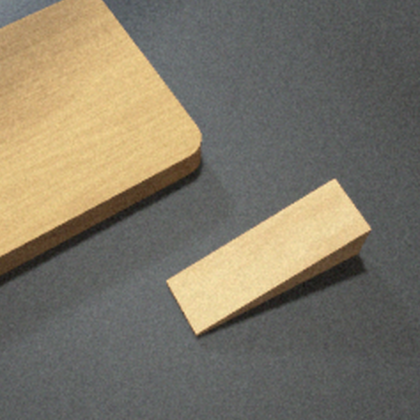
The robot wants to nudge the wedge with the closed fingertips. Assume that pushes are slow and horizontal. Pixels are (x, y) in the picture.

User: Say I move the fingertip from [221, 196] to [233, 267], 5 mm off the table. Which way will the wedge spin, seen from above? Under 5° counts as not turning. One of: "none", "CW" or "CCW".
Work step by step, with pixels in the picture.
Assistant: In the picture, it goes mostly down.
The center of mass is at [286, 250].
The push's line passes left of the center of mass.
Pushing down, left of the center of mass, turns it counterclockwise.
Answer: CCW
